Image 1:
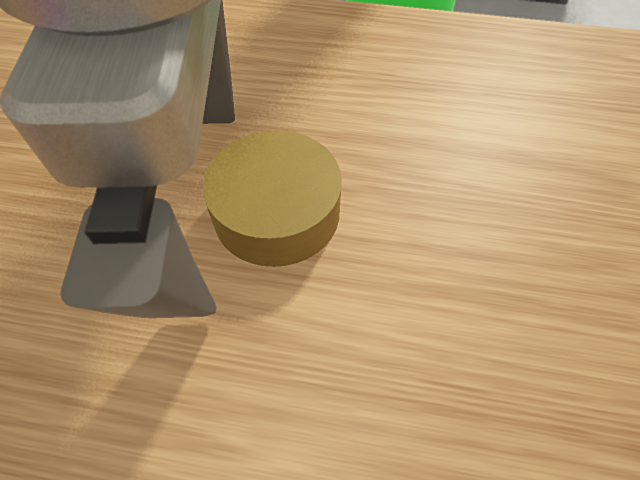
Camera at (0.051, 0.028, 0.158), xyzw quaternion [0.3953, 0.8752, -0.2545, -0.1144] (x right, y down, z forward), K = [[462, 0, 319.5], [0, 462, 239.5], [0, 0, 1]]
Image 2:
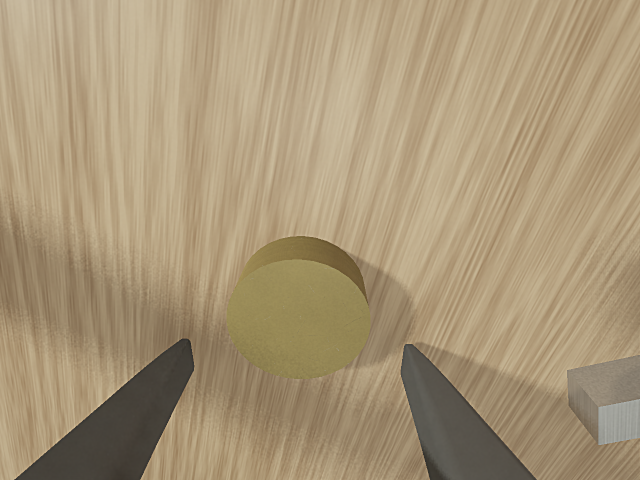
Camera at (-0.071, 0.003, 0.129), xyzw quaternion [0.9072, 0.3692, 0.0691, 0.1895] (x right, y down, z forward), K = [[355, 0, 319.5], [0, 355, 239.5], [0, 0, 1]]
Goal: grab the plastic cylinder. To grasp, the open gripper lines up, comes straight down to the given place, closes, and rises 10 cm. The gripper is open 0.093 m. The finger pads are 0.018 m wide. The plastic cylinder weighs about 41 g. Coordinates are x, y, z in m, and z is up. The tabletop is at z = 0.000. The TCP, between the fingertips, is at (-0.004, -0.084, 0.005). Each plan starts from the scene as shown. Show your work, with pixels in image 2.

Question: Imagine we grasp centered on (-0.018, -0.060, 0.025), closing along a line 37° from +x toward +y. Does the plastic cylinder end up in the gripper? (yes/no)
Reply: Open fingertips: (178, 321) and (435, 349)
Their height above the table: 0.025 m
Way in: clear.
Between the pads: nothing. They close 0.004 m short of it.
Answer: no

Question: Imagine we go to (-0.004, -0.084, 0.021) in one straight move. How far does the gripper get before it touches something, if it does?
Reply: Path of the gripper's tip: (297, 356) to (294, 385)
Height above the table: 0.005 m to 0.021 m
Nothing is in the way.
Answer: All the way

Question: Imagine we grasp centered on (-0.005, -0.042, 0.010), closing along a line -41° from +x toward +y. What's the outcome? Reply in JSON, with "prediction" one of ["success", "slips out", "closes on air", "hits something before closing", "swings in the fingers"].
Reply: Open fingertips: (362, 187) and (369, 391)
Their height above the table: 0.010 m
Way in: clear.
The fingers overlap it by 0.011 m from their tips.
They meet a corner or a slope.
That's too steep for friction to hold.
Answer: {"prediction": "slips out"}

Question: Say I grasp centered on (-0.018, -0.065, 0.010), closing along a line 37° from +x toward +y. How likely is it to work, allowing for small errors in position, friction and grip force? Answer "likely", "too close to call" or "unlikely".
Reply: Open fingertips: (186, 306) and (415, 332)
Their height above the table: 0.010 m
Way in: clear.
The fingers overlap it by 0.011 m from their tips.
Width at the pads: 0.052 m
Once gripped, the pads press on it head-on.
Weight: about 41 g
Center of mass: (300, 308), 0.006 m horizontally from the middle of where it's gripped
The pads can hold that.
Answer: likely

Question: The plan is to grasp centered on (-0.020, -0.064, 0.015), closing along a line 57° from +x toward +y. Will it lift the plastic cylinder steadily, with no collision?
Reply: Open fingertips: (186, 343) and (418, 299)
Their height above the table: 0.015 m
Way in: clear.
The fingers overlap it by 0.006 m from their tips.
Width at the pads: 0.052 m
Once gripped, the pads press on it head-on.
Weight: about 41 g
Center of mass: (300, 308), 0.004 m horizontally from the middle of where it's gripped
The pads can hold that.
Answer: Yes
